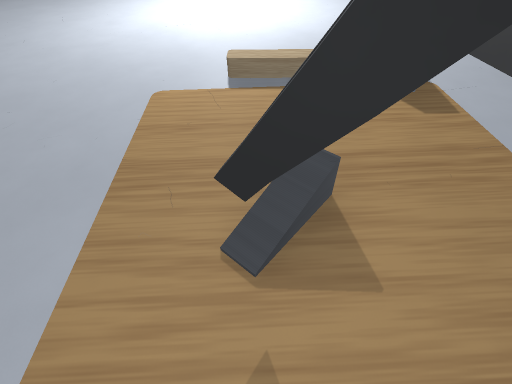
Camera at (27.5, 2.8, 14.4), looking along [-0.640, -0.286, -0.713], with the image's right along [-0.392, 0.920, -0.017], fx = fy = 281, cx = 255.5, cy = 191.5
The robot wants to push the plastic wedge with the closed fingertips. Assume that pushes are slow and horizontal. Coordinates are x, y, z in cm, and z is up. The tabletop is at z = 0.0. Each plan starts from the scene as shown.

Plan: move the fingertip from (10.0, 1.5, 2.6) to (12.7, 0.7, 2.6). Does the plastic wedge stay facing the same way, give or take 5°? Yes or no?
Yes

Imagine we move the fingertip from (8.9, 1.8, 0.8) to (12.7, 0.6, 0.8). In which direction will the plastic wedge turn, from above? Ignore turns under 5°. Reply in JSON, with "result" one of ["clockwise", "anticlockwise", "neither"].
{"result": "neither"}

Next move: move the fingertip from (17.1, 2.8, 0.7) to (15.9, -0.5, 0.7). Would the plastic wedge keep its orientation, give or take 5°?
No
